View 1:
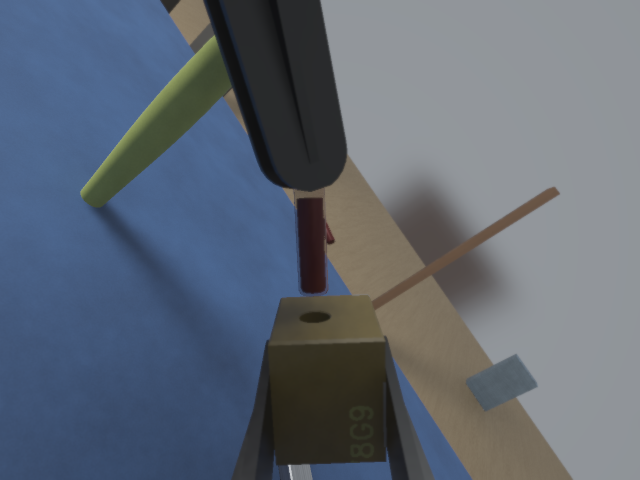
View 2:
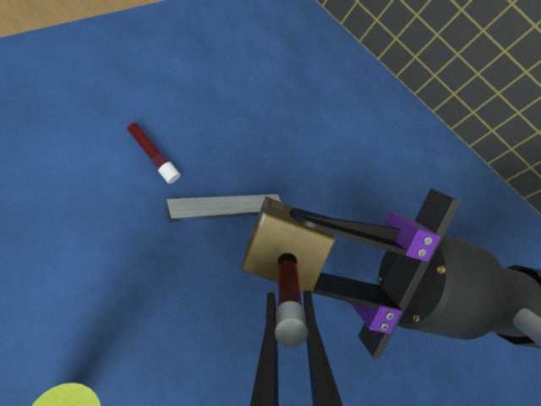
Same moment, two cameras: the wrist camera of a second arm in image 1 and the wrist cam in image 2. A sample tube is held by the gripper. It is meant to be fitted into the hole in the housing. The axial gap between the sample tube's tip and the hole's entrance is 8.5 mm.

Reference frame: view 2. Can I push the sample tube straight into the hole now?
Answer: Yes. It's lined up and straight, so push it straight in.
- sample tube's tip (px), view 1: (313, 292)
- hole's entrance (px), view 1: (314, 316)
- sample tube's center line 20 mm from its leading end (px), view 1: (311, 233)
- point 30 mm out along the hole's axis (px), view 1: (310, 228)
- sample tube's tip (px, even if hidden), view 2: (287, 268)
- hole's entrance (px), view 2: (287, 262)
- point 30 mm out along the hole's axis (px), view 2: (288, 288)
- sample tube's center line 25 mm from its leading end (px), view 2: (289, 292)
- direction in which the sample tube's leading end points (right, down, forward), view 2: [0.02, -0.23, 0.97]
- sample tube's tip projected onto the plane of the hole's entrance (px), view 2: (287, 262)
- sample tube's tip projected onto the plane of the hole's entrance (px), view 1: (314, 316)

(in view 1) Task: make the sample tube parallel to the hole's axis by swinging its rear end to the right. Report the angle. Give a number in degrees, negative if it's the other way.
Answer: 0
